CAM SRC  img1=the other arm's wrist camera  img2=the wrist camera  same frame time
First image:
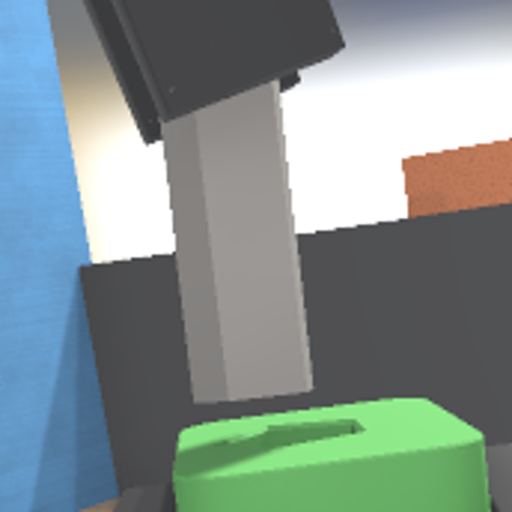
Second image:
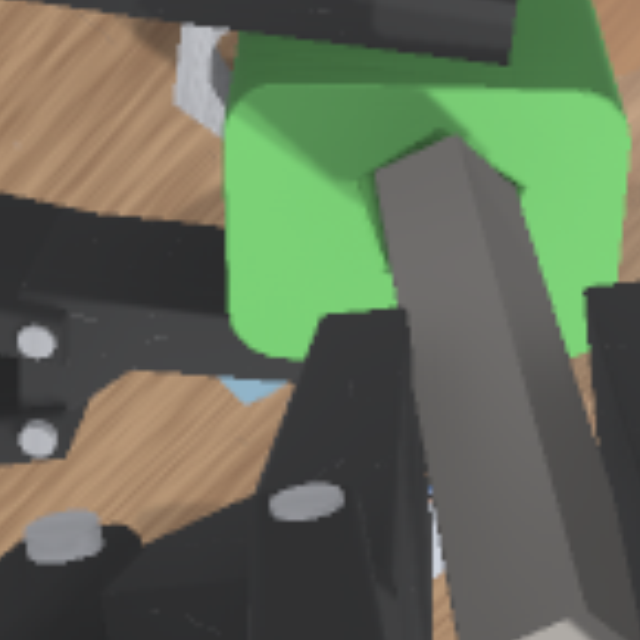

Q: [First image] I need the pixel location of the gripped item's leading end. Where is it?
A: (258, 396)
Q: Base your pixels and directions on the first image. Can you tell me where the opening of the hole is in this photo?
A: (294, 433)
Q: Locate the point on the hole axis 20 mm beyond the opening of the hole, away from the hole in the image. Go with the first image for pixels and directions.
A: (275, 276)
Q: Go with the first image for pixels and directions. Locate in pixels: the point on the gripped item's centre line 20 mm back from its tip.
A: (239, 237)
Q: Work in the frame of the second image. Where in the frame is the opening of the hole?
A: (437, 209)
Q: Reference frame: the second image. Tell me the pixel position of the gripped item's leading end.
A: (441, 200)
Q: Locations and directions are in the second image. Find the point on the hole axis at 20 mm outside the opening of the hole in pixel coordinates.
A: (443, 301)
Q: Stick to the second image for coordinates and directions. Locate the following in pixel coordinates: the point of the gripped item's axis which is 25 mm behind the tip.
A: (471, 324)
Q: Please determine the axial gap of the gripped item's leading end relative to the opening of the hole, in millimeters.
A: 5.3 mm
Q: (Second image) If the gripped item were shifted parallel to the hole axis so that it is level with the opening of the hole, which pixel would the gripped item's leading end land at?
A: (439, 178)
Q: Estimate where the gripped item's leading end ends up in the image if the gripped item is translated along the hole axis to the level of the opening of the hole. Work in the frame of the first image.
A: (263, 437)
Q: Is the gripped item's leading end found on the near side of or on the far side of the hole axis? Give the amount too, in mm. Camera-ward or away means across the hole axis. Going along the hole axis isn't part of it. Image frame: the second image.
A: near side, 4.1 mm
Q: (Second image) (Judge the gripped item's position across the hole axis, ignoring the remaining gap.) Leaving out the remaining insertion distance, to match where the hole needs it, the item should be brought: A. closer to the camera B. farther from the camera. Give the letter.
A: B
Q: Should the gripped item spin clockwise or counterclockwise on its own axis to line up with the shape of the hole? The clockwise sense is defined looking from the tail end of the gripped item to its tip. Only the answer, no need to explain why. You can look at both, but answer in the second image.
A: counterclockwise
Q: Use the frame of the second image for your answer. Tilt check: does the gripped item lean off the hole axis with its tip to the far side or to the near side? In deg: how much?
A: near side, 1°
